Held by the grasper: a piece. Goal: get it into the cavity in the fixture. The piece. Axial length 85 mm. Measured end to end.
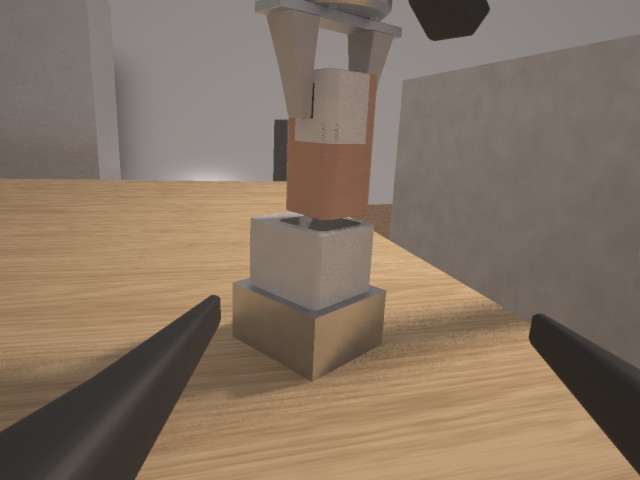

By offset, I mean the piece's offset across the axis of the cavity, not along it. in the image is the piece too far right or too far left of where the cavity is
too far right
